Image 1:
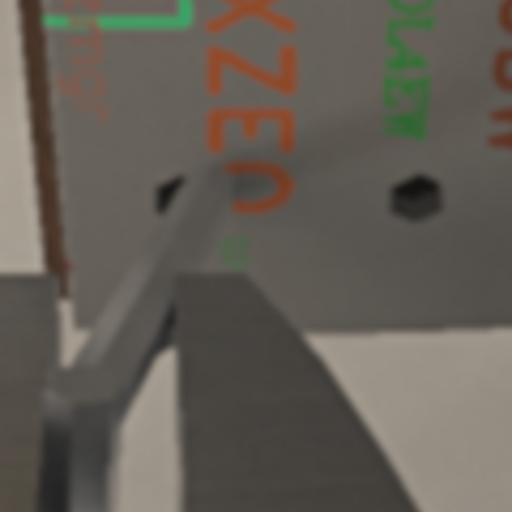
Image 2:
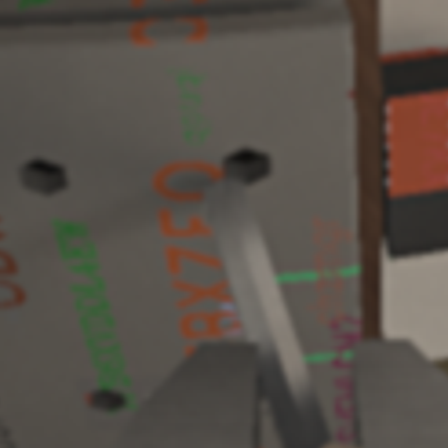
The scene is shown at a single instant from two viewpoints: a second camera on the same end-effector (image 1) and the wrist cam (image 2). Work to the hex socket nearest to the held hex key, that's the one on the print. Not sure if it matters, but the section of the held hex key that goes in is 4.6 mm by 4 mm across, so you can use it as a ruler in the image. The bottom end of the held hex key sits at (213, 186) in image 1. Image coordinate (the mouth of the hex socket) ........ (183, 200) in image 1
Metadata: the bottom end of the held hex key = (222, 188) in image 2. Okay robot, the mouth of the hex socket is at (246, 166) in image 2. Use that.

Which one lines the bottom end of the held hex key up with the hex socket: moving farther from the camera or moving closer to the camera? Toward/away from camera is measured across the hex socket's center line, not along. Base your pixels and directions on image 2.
closer
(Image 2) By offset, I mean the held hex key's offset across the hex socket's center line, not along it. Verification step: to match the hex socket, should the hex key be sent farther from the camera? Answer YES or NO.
NO
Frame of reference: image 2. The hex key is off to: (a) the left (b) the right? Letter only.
a
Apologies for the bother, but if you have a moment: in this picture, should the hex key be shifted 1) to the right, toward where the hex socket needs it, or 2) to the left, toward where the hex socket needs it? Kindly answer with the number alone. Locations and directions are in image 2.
1
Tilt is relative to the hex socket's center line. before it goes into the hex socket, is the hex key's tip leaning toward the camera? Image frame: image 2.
yes
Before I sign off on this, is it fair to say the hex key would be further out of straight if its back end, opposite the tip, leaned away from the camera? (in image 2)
Yes
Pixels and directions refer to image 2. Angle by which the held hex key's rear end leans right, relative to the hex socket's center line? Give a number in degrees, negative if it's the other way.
+10.4
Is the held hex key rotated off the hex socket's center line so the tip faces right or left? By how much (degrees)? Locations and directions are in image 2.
left, 10.4°
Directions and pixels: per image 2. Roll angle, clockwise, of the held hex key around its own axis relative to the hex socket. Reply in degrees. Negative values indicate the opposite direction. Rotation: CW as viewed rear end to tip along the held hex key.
+2.2
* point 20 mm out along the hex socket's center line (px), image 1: (165, 366)
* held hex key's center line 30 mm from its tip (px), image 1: (106, 376)
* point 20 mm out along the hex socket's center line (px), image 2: (263, 326)
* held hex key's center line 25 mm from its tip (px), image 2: (296, 416)
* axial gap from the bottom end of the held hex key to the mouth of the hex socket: 0.7 mm
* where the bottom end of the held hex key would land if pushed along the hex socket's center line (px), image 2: (221, 183)
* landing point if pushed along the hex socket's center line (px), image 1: (213, 181)
